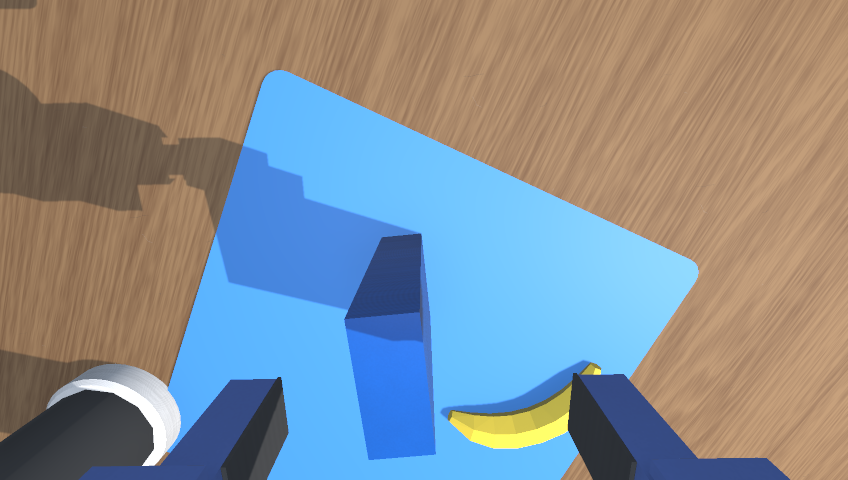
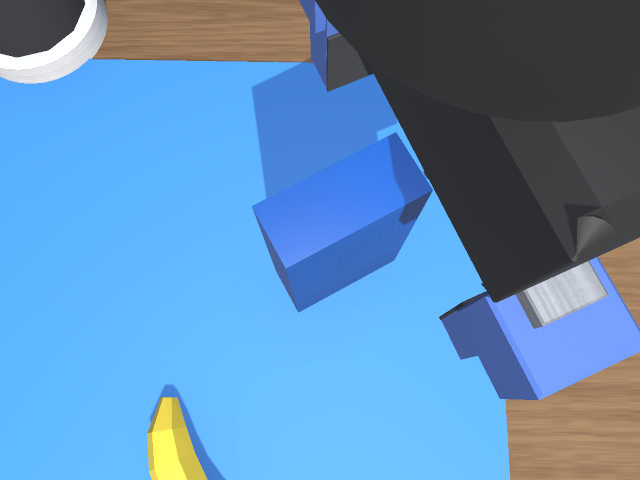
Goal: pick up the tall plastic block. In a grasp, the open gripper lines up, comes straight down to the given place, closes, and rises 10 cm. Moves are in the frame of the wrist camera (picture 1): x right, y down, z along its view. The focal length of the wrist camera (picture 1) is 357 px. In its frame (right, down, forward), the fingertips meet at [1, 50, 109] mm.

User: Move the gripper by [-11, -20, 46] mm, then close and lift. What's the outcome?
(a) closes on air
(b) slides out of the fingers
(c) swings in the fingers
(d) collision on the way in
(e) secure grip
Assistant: e

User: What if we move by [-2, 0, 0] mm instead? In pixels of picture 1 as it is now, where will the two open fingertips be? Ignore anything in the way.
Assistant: [277, 405] and [561, 401]

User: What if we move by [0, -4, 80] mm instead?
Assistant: [343, 327] and [508, 325]

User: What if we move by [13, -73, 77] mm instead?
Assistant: [366, 196] and [533, 194]

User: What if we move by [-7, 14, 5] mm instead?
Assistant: [270, 443] and [542, 439]

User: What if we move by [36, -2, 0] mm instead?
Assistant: [402, 398] and [686, 395]

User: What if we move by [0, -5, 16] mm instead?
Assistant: [303, 369] and [550, 365]

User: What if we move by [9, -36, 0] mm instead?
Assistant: [313, 287] and [598, 283]

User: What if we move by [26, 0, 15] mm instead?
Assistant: [377, 385] and [627, 381]
